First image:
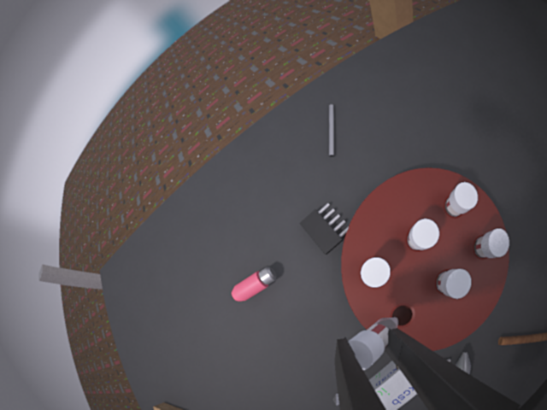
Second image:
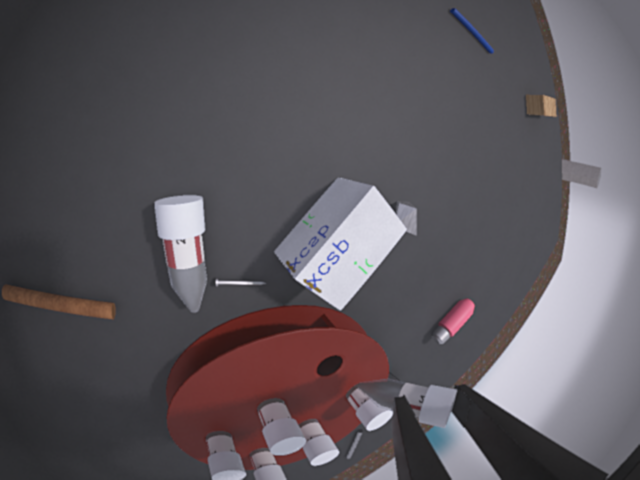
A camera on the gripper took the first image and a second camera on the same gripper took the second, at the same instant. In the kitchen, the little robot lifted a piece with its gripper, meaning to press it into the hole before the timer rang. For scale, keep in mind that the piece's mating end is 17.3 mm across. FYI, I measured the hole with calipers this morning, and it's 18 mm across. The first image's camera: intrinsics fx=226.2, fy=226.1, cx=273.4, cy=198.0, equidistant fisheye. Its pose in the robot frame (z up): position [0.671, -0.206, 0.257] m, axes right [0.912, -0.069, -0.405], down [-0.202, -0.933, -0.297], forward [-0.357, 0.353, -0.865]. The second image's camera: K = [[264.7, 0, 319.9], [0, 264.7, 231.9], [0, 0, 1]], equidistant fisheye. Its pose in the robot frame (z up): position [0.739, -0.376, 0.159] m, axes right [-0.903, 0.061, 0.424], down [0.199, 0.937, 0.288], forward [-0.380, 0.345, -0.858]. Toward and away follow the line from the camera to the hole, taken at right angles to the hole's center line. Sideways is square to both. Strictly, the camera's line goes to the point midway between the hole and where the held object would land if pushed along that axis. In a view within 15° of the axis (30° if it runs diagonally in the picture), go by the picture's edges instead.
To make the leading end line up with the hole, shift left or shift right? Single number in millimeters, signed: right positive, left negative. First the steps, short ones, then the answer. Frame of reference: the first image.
Leading end at (395, 320), hole at (402, 315)
Gap along the axis ≈ 19.6 mm
Pushed straight in, it lands at (392, 315)
Its miss has a component of 9.9 px left
Scale that way ≈ 1.18 px/mm
Offset = 9.9 / 1.18 = 8.4 mm
So: 8.4

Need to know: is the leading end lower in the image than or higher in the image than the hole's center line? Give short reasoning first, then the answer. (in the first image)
Leading end at (395, 320), hole at (402, 315)
Gap along the axis ≈ 19.6 mm
Pushed straight in, it lands at (392, 315)
Its miss has a component of 1.8 px up in the image
Scale that way ≈ 1.15 px/mm
Offset = 1.8 / 1.15 = 1.6 mm
So: Higher

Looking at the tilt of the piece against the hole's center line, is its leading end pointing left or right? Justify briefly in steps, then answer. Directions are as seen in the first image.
Leading end at (395, 320)
50 mm back along its center line: (360, 352)
If it were straight, that would be at (403, 339)
The difference has a component of 42.5 px left
At about 1.77 px/mm, that's 42.5 / 1.77 = 24.0 mm
Its tail end leans asin(24.0 / 50) = 29° that way, so its leading end points right
So: Right

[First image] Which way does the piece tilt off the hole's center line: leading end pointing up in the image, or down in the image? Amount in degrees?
Up, 11 degrees
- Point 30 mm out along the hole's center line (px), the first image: (407, 323)
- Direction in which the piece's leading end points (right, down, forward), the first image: [0.79, 0.02, 0.62]
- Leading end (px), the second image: (359, 385)
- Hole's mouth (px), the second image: (330, 367)
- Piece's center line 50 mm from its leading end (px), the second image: (445, 407)
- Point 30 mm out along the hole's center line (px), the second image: (356, 402)
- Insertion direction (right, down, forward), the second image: [-0.42, -0.29, 0.86]
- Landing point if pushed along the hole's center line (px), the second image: (342, 364)
